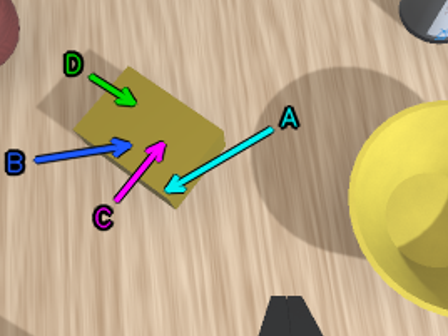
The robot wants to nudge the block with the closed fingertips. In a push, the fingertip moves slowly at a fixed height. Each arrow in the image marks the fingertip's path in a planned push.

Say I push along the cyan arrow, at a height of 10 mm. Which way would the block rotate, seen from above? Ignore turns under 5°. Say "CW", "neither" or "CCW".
CW
